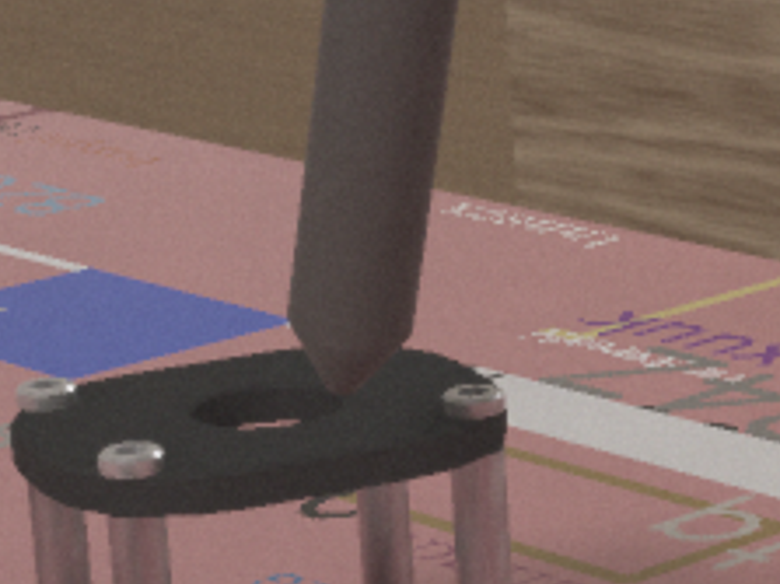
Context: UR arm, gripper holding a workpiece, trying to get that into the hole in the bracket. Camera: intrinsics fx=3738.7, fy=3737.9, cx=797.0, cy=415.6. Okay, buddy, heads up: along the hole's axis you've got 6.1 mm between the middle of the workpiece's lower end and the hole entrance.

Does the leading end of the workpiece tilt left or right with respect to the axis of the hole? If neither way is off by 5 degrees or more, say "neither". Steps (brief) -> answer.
Leading end at [341, 386]
30 mm back along its center line: [382, 69]
If it were straight, that would be at [316, 39]
The difference has a component of 62.1 px right
At about 12.23 px/mm, that's 62.1 / 12.23 = 5.1 mm
Its back end leans asin(5.1 / 30) = 10° that way, so its leading end points left
=> Left
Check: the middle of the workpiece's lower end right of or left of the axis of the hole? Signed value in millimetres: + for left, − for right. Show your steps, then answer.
Leading end at [341, 386], hole at [266, 404]
Gap along the axis ≈ 6.1 mm
Pushed straight in, it lands at [346, 455]
Its miss has a component of 75.8 px right
Scale that way ≈ 11.47 px/mm
Offset = 75.8 / 11.47 = 6.6 mm
=> -6.6
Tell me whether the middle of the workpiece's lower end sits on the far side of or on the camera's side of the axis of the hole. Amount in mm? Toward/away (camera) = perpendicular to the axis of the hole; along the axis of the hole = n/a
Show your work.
Leading end at [341, 386], hole at [266, 404]
Gap along the axis ≈ 6.1 mm
Pushed straight in, it lands at [346, 455]
Its miss has a component of 56.3 px towards the camera
Scale that way ≈ 3.16 px/mm
Offset = 56.3 / 3.16 = 17.8 mm
=> Camera's side, 17.8 mm
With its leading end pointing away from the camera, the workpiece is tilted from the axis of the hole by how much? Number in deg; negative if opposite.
+15
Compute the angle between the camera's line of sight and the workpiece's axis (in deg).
60 degrees
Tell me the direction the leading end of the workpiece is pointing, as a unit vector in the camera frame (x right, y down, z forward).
[-0.17, 0.86, 0.48]
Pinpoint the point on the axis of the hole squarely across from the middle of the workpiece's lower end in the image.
[261, 339]
